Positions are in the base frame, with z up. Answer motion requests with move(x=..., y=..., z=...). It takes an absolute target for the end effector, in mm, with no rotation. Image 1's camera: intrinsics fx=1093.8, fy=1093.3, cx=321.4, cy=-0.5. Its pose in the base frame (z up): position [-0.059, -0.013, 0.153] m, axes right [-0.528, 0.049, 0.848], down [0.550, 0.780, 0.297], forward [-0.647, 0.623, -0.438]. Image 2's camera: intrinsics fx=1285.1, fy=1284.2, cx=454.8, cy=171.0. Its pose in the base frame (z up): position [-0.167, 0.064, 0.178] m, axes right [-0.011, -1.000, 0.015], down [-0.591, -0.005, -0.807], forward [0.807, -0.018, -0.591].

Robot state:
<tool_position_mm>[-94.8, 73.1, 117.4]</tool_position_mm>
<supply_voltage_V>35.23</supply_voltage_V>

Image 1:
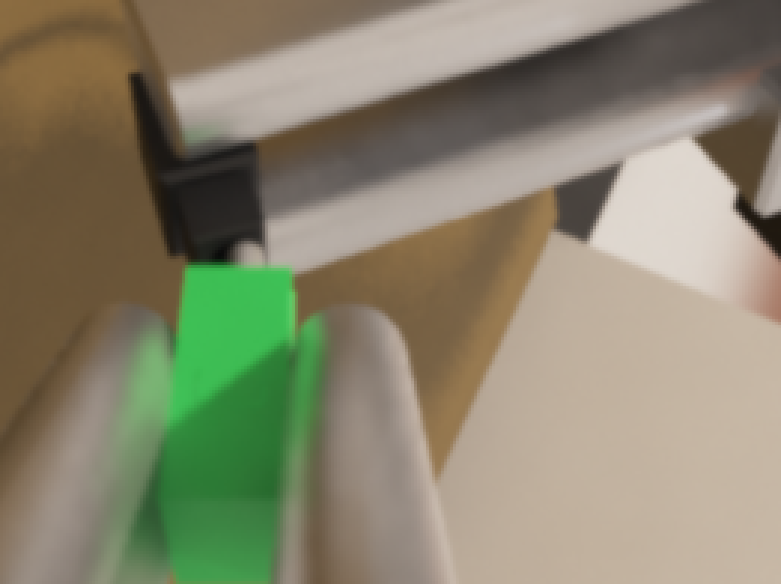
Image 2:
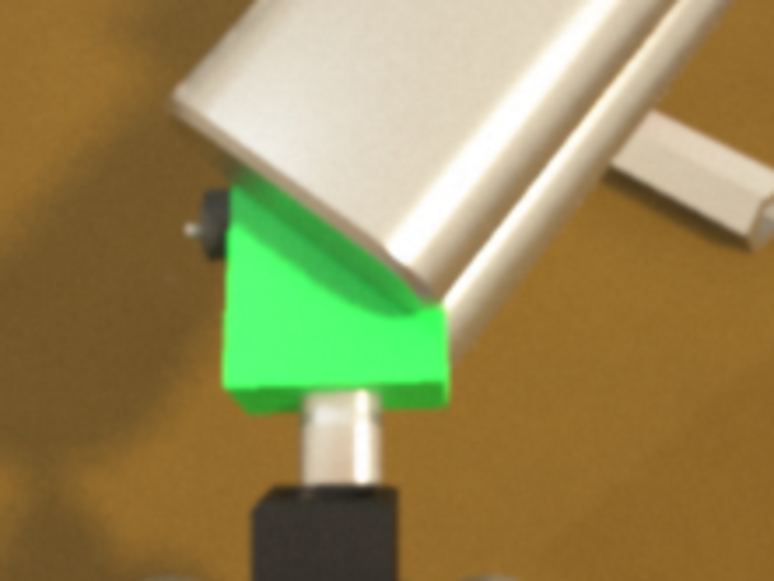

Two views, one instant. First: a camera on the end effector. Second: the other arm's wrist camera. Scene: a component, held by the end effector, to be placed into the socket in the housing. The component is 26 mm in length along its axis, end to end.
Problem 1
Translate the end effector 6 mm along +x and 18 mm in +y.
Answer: move(x=-88.8, y=91.1, z=117.4)
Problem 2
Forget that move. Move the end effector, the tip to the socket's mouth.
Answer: move(x=-94.2, y=74.0, z=116.0)
